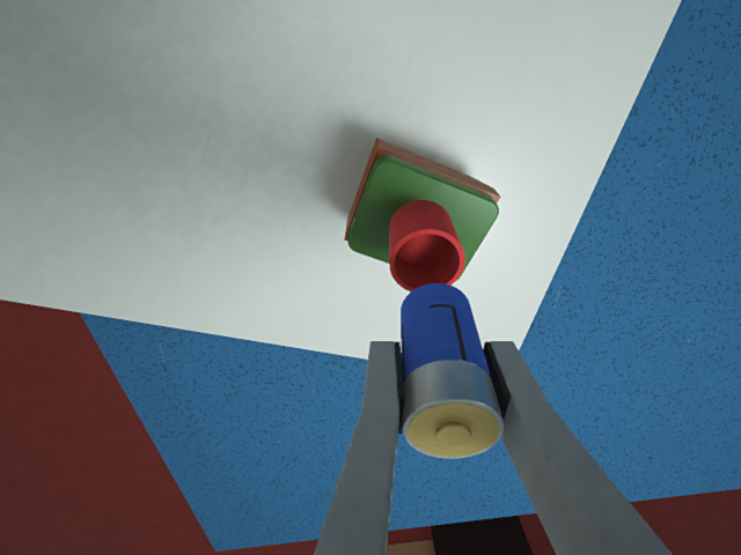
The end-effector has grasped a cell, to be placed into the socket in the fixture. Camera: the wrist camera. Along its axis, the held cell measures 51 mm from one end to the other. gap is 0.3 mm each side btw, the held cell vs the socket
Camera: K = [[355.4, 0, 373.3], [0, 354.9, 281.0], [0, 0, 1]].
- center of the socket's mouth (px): [426, 263]
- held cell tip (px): [434, 311]
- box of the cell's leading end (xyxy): [400, 282, 469, 336]
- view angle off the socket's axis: 31°
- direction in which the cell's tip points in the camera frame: [0.05, -0.56, 0.83]
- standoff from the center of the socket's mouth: 19.6 mm
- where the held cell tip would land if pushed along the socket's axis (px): [429, 282]
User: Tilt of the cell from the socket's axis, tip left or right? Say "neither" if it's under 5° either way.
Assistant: neither
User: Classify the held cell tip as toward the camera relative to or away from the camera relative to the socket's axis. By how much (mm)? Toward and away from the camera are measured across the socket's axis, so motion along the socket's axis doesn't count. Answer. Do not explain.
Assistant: away, 9.5 mm
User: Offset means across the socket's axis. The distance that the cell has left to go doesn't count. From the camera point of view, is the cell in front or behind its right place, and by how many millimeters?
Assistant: Behind, 9.5 mm
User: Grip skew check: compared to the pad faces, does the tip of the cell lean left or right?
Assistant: right
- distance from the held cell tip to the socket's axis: 9.5 mm
